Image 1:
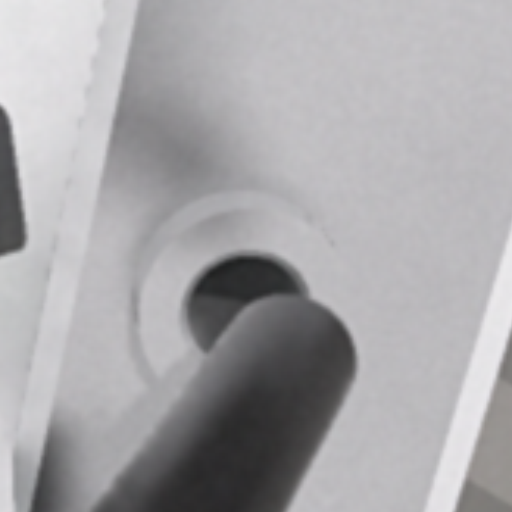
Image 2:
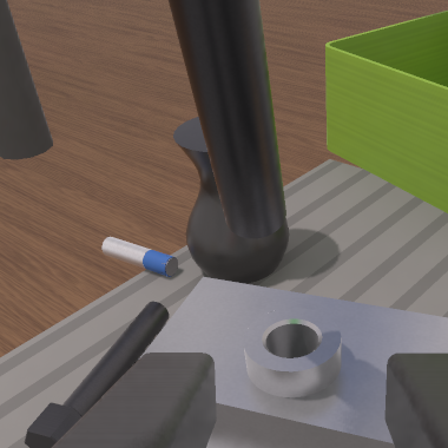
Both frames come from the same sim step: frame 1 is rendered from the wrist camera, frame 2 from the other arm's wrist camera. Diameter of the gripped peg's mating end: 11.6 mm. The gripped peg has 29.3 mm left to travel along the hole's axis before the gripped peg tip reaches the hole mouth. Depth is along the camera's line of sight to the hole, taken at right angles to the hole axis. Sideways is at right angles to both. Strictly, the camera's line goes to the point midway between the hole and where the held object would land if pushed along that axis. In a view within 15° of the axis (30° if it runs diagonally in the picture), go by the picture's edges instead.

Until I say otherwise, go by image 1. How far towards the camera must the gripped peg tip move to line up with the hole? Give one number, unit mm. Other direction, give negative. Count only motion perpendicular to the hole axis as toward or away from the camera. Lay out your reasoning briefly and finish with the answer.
Image 1: tip at (291, 355), hole at (246, 314)
Image 2: tip at (256, 219), hole at (292, 337)
Let g be the gap along the axis, d the offset away from image 1's camera, and s the offset to the right in image 1
s ≈ 2.3 mm
In image 1 it looks 4.7 mm out along the axis: 0.31 g + 0.95 d - 0.02 s = 4.7
In image 2 it looks 23.0 mm out along the axis: 0.76 g + 0.15 d + 0.63 s = 23.0
Solving: g = 29.3 mm, d = -4.6 mm
Answer: -4.6
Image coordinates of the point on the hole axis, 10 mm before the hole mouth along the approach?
(258, 345)
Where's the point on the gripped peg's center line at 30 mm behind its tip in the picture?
(207, 488)
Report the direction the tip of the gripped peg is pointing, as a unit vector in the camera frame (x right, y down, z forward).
[0.34, -0.40, 0.85]
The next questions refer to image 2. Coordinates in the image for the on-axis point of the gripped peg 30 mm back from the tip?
(230, 82)
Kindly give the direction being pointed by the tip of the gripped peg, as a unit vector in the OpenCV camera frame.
[0.07, 0.47, 0.88]
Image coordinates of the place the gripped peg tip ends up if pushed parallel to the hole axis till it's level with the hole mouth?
(269, 336)
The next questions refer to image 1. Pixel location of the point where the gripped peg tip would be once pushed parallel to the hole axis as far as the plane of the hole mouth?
(250, 264)
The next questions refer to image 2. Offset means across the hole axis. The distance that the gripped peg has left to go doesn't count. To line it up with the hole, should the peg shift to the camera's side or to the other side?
the camera's side
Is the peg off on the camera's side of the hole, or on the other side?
the other side
